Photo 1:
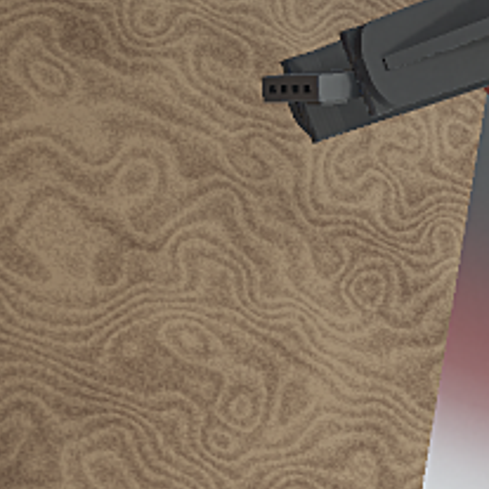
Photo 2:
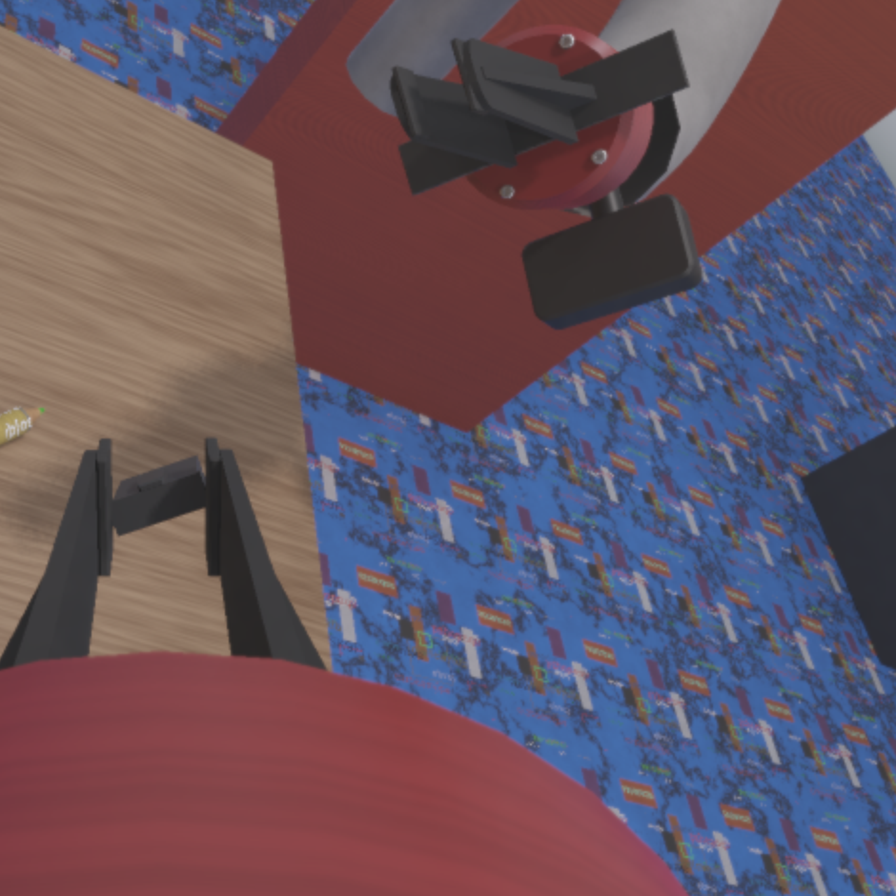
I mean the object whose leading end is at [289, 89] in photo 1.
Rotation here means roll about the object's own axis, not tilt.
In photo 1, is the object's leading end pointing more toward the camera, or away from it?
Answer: toward
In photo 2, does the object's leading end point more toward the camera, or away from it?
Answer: away
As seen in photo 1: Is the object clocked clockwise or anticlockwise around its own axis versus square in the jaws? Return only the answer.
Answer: clockwise
